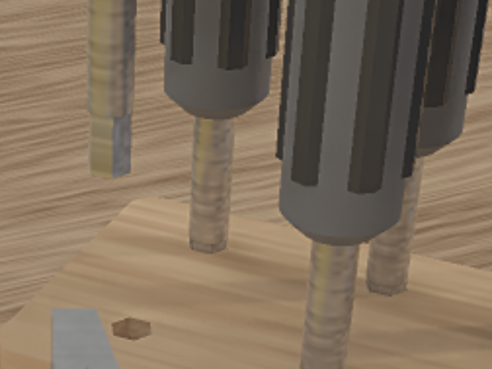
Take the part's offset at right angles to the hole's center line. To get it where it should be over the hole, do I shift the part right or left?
right

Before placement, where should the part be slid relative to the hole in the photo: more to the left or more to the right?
It should be slid more to the right.
